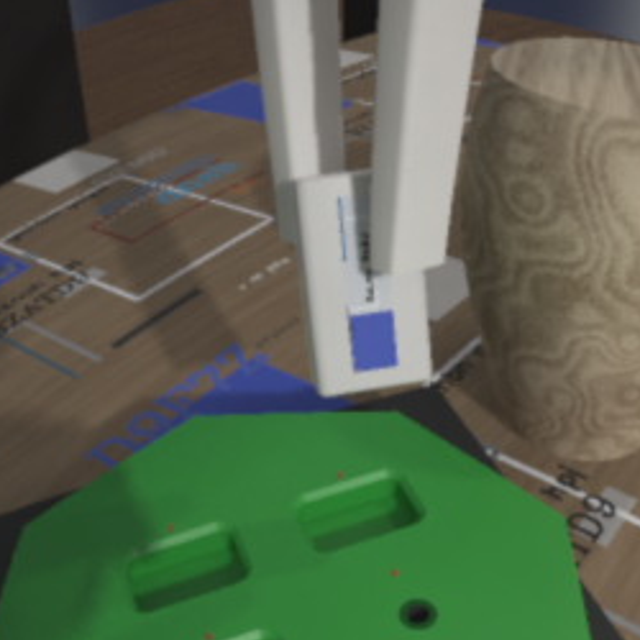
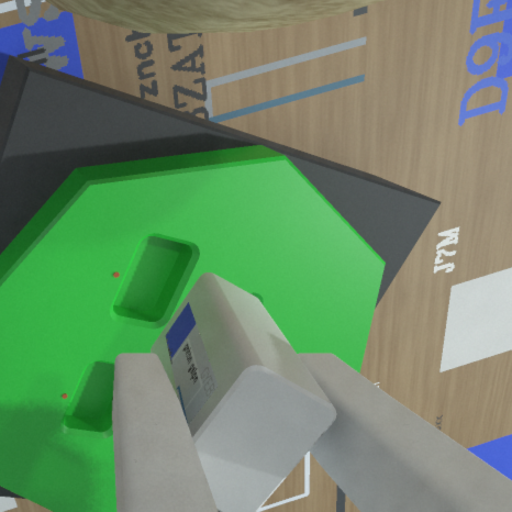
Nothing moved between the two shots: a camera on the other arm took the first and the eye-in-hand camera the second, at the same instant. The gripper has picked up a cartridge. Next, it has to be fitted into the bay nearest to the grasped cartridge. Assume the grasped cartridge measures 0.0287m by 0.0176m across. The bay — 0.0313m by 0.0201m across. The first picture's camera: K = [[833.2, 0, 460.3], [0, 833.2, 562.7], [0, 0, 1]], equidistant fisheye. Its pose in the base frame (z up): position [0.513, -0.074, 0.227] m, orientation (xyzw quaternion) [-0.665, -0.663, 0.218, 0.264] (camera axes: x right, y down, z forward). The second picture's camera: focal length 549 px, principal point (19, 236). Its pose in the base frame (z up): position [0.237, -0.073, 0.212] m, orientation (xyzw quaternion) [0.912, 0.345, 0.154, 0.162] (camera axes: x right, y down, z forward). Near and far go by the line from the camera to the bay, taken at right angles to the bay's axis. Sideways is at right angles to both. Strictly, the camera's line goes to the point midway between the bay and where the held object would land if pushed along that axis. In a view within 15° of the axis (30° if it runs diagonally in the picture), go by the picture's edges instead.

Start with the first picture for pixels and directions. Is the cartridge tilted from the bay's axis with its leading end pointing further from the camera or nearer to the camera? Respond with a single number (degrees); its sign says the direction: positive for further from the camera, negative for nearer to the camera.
-21

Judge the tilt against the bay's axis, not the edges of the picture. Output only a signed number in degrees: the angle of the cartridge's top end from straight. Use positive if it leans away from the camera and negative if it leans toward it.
21

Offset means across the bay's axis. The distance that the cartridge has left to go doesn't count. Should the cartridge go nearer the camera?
Yes

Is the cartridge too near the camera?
No
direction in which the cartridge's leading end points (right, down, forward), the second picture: [0.17, -0.25, 0.95]

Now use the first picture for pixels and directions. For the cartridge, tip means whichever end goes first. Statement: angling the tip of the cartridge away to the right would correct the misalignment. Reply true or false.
false

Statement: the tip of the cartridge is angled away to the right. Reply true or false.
true
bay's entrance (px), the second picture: (154, 283)

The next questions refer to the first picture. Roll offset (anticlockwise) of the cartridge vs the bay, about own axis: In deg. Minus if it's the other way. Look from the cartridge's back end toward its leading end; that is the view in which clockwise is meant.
-10

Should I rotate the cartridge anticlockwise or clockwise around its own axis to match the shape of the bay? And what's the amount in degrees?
anticlockwise, 10 degrees
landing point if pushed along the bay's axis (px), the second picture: (147, 262)
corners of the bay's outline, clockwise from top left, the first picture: (294, 501), (395, 470), (424, 516), (318, 551)

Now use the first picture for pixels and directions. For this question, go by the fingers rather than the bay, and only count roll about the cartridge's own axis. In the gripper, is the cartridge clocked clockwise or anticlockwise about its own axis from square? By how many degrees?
clockwise, 28 degrees
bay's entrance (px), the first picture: (358, 509)
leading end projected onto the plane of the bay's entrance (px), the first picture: (372, 489)
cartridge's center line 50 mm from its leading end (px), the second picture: (245, 439)

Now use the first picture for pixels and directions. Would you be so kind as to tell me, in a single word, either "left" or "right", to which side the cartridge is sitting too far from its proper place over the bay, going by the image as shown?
right

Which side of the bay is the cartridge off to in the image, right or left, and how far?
Right, 4.3 mm
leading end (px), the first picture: (370, 379)
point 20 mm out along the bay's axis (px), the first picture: (356, 456)
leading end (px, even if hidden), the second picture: (203, 327)
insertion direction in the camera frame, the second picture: [-0.17, -0.40, 0.90]
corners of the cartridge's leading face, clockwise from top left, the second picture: (205, 271), (260, 301), (201, 381), (149, 352)
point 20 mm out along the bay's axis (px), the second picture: (179, 314)
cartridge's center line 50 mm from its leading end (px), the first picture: (351, 183)

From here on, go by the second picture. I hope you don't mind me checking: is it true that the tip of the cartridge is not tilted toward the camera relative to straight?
Yes

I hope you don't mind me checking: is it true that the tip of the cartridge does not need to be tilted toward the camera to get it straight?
No
